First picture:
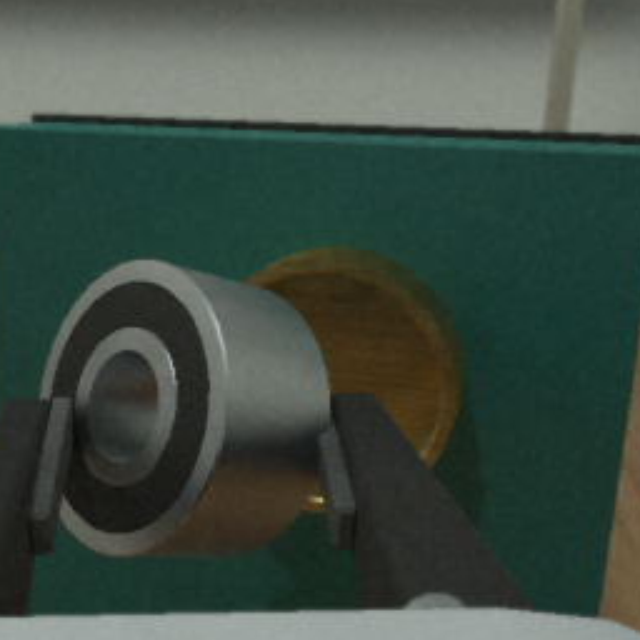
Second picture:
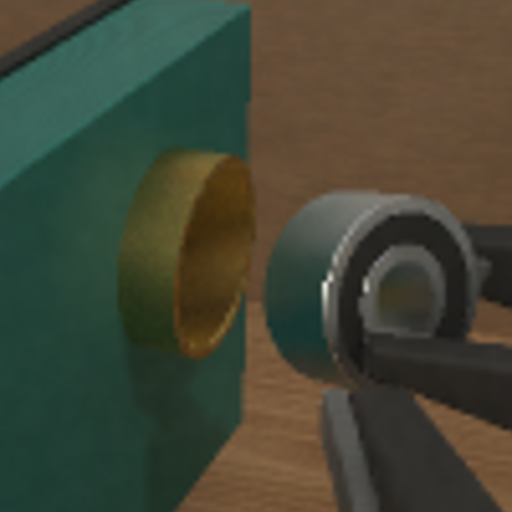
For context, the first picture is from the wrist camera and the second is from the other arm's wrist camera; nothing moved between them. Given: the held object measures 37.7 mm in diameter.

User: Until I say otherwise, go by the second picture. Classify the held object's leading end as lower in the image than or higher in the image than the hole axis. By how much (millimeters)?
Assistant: lower, 0.8 mm

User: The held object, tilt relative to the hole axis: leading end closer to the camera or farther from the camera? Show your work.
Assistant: If it were straight, the held object would be seen about 75° from end-on
It's seen about 40° from end-on
Its rear end leans 75 - 40 = 35° closer to the camera, so its leading end points farther from the camera
Final answer: farther

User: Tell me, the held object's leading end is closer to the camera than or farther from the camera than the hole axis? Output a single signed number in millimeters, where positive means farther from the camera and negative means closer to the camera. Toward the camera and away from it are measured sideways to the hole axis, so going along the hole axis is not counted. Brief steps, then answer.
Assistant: The second picture: leading end at [341, 287], hole at [217, 258]
The first picture: leading end at [224, 419], hole at [320, 389]
Let g be the gap along the axis, d the offset away from the second picture's camera, and s the offset downward in the second picture
s ≈ 0.8 mm
In the second picture it looks 24.8 mm out along the axis: 0.94 g + 0.35 d = 24.8
In the first picture it looks -7.3 mm across the axis (right is positive): 0.99 d + 0.1 s = -7.3
Solving: g = 29.2 mm, d = -7.5 mm
Final answer: -7.5
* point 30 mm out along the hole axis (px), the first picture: [269, 448]
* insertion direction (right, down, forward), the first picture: [0.34, -0.25, 0.91]
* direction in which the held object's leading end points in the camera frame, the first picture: [0.73, 0.13, 0.67]
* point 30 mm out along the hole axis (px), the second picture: [355, 286]
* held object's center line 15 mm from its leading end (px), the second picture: [393, 297]
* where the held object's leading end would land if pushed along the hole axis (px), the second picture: [204, 260]
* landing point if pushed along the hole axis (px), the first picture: [280, 367]

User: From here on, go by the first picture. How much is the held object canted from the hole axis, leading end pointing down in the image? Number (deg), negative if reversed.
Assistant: +18

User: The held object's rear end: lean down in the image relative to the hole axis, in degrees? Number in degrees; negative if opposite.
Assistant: -18

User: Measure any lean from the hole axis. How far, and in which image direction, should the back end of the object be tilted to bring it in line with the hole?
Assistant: 29° to the right

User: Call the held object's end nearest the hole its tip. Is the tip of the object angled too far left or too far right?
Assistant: Too far right

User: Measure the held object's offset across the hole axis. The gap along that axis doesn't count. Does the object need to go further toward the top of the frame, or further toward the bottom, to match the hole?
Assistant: Further toward the bottom

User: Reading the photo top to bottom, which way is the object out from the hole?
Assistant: Toward the top
